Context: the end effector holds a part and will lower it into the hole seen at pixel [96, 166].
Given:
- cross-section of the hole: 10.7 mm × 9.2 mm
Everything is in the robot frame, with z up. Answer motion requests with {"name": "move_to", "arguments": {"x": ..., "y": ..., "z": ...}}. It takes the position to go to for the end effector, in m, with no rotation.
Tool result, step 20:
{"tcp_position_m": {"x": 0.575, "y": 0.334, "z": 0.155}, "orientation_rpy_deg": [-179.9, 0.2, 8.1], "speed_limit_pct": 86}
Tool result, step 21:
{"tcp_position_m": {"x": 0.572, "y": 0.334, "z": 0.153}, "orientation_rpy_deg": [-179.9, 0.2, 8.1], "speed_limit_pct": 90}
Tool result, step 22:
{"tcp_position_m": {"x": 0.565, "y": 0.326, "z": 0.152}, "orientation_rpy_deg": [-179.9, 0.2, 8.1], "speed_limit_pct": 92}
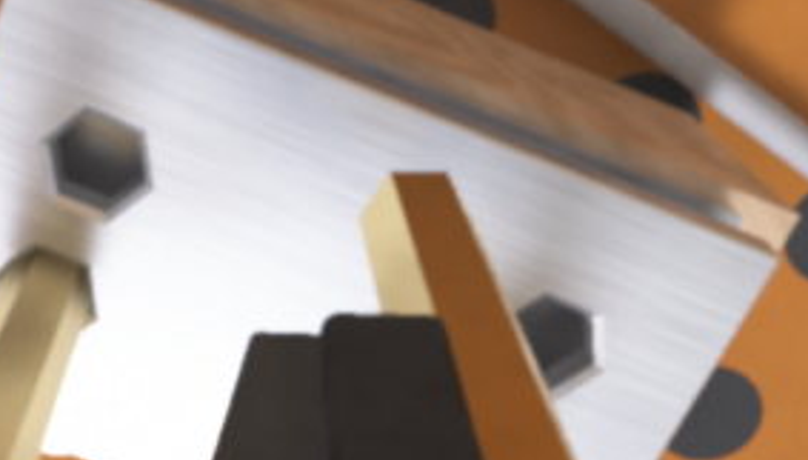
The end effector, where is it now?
{"x": 0.565, "y": 0.326, "z": 0.152}
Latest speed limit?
92%
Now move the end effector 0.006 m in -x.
{"name": "move_to", "arguments": {"x": 0.559, "y": 0.326, "z": 0.152}}
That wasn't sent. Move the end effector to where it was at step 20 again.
{"name": "move_to", "arguments": {"x": 0.575, "y": 0.334, "z": 0.155}}
